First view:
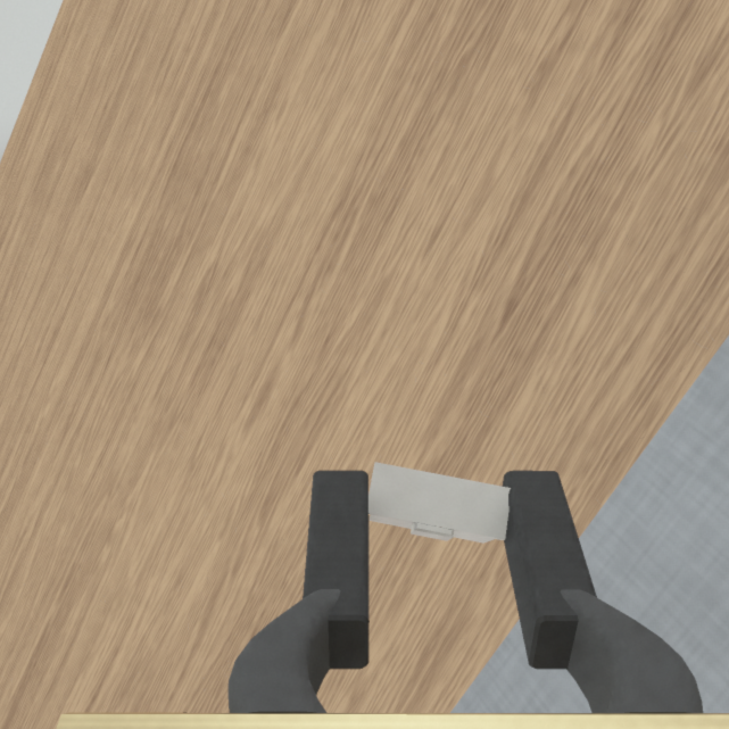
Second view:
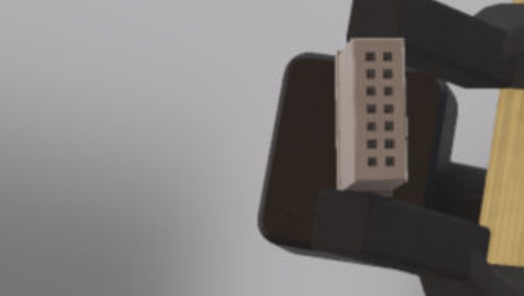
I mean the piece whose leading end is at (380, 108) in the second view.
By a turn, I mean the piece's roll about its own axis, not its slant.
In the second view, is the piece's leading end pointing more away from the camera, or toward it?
Toward

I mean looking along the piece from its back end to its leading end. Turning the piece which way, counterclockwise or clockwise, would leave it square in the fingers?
Counterclockwise
